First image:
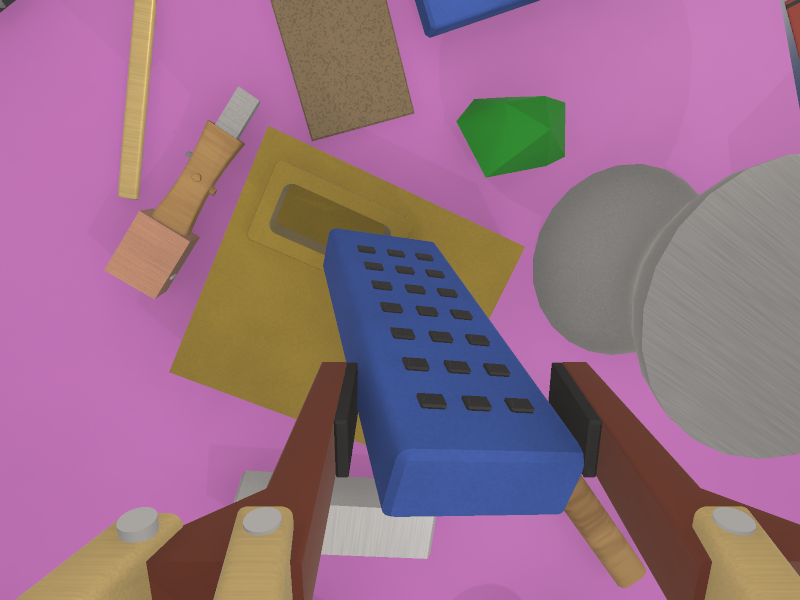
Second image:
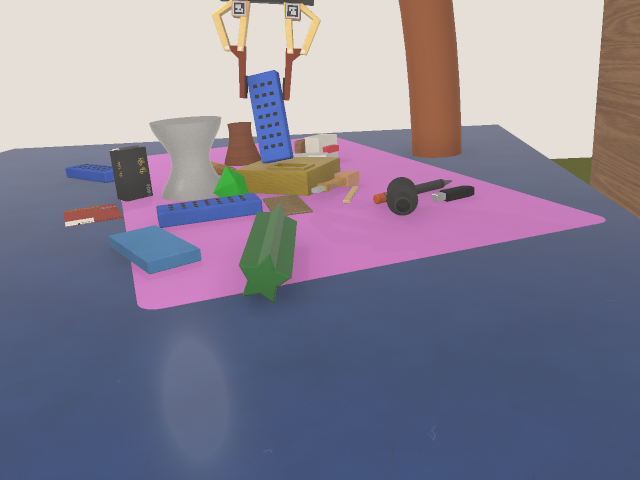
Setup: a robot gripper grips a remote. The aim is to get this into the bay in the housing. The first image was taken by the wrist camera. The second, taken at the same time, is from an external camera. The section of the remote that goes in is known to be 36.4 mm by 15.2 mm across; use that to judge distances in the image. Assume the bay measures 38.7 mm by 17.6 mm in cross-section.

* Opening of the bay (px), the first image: [331, 229]
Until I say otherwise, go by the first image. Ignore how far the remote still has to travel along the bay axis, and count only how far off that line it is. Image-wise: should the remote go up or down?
Up
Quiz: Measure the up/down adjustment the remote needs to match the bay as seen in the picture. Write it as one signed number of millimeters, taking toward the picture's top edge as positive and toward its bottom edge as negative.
+8.2 mm
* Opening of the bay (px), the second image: [291, 165]
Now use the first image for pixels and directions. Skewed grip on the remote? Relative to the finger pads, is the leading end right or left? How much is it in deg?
13 deg left
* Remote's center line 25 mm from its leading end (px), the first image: [395, 288]
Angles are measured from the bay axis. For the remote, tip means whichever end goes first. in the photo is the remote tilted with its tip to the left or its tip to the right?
left
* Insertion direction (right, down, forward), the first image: [-0.11, -0.22, 0.97]
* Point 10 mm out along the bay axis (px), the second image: [290, 156]
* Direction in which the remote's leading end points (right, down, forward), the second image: [0.17, 0.98, 0.04]
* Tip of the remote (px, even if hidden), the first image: [379, 255]
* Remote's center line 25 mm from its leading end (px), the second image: [274, 139]
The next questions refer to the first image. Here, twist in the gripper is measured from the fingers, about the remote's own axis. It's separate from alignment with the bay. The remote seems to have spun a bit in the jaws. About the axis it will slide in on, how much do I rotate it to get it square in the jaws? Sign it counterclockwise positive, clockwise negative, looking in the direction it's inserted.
13°
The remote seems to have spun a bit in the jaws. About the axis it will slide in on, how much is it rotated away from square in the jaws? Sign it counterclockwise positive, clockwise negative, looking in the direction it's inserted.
-13°
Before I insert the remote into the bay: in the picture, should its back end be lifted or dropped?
Lifted
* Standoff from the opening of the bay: 4.5 mm
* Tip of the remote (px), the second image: [277, 160]
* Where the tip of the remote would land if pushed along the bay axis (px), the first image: [378, 253]
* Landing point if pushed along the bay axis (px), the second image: [278, 164]
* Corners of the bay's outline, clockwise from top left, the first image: [286, 180], [394, 229], [373, 276], [266, 229]
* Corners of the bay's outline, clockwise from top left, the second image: [273, 166], [280, 163], [309, 163], [302, 166]
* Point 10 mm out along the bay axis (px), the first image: [330, 232]
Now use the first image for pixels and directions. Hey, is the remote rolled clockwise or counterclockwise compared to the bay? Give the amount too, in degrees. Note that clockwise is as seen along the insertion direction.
14 deg counterclockwise
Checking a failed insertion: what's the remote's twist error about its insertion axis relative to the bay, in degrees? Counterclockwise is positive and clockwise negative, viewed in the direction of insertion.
14°
